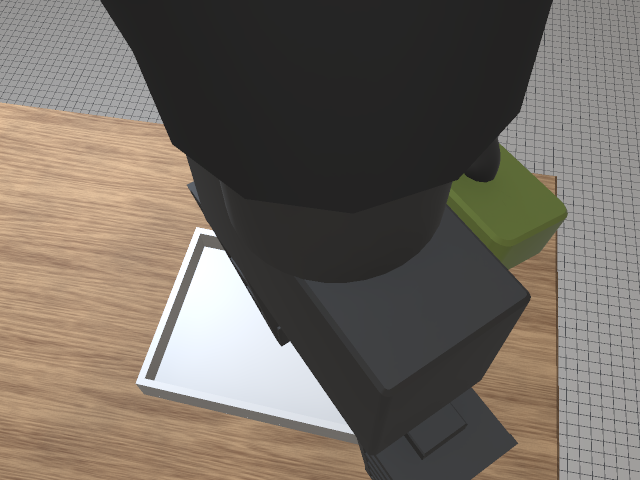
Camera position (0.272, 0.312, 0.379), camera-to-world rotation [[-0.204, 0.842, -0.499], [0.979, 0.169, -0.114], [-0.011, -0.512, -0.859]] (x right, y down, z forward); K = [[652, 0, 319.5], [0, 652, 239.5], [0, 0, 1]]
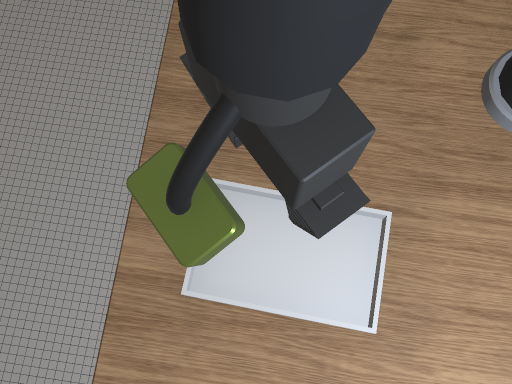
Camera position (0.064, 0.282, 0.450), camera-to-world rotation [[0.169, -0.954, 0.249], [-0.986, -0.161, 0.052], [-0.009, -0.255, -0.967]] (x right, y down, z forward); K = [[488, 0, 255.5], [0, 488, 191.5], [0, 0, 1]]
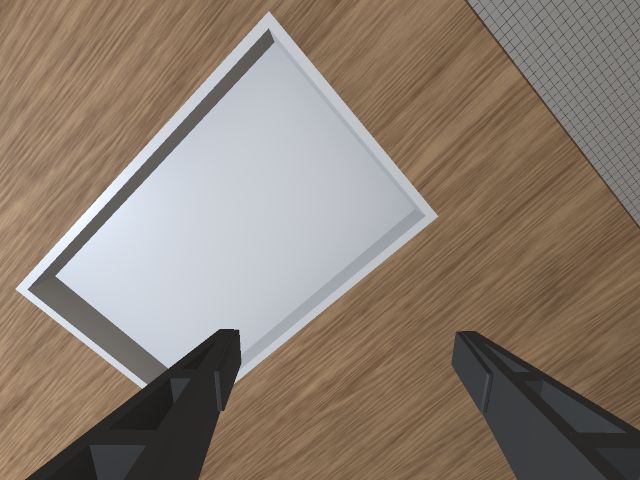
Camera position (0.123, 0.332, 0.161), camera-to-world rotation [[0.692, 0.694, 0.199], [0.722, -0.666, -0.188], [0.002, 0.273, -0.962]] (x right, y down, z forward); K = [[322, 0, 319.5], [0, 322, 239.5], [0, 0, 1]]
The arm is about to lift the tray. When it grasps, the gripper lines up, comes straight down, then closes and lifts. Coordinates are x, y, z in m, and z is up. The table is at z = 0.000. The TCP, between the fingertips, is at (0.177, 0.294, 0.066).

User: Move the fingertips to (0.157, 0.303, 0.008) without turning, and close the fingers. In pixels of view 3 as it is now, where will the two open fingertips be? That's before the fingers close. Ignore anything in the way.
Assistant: (250, 240) and (395, 242)

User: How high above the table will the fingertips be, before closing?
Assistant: 0.008 m

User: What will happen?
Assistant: A finger hits the tray on the way in.

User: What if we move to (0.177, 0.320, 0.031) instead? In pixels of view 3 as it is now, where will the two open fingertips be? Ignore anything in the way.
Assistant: (300, 261) and (467, 263)

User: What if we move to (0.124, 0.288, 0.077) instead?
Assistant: (75, 265) and (335, 267)

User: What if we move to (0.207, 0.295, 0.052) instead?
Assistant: (306, 372) and (486, 373)

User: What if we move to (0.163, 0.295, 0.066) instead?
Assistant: (209, 318) and (427, 320)

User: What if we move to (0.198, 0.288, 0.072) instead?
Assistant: (272, 407) and (485, 408)

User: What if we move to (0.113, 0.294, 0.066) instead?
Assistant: (83, 212) and (323, 214)

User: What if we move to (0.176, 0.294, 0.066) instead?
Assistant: (239, 345) and (452, 346)

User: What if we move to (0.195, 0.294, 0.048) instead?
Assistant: (284, 348) and (462, 349)
